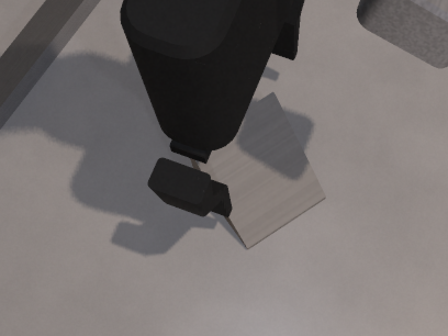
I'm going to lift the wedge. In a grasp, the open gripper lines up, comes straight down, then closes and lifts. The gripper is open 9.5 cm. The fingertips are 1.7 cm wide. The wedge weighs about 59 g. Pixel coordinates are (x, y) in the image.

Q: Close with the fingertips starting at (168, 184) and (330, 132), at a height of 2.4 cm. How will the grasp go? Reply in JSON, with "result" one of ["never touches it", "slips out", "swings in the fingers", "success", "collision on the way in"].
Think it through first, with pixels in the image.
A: Way in: clear.
The fingers overlap it by 1.5 cm from their tips.
Width at the pads: 5.9 cm
Once gripped, the pads press on it about 20° from head-on.
Weight: about 59 g
Center of mass: (252, 168), 0.9 cm horizontally from the middle of where it's gripped
The pads can hold that.
Answer: {"result": "success"}
